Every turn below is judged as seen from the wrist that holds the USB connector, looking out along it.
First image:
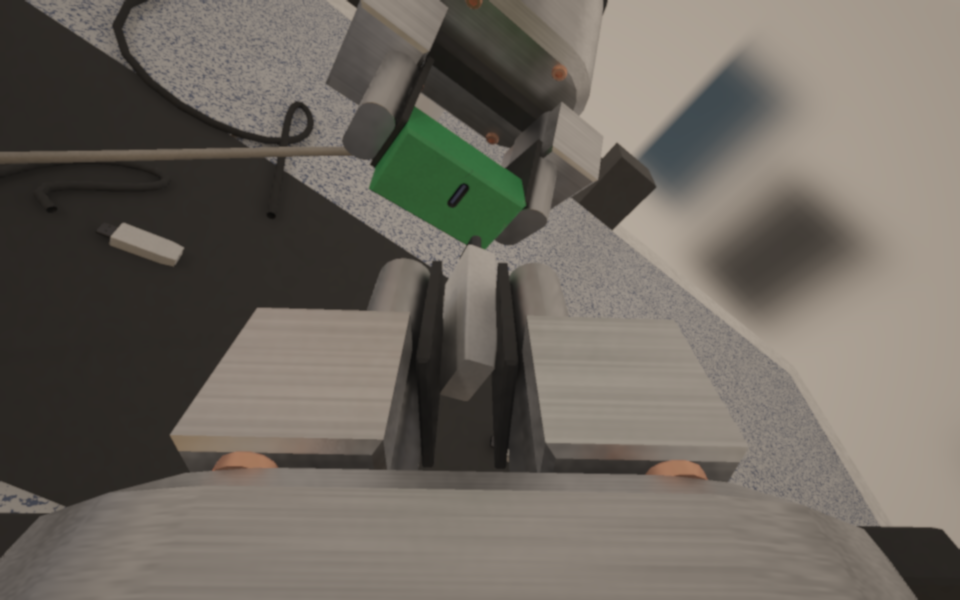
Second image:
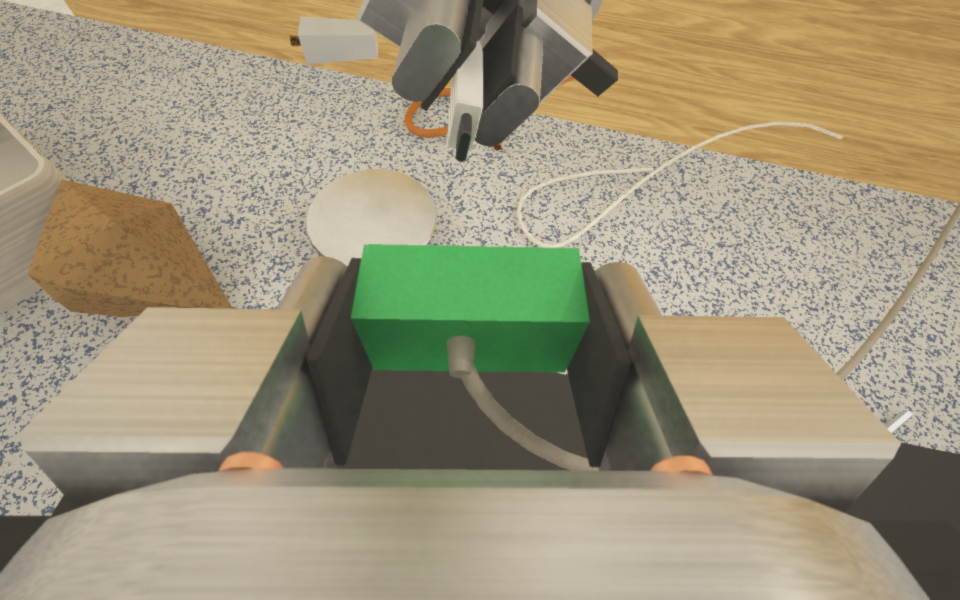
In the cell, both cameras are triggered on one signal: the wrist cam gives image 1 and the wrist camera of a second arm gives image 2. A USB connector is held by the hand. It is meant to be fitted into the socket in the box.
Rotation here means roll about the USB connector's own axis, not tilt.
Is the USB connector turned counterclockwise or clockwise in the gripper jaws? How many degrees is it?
23° clockwise

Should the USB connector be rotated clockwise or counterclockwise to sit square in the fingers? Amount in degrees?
23° counterclockwise
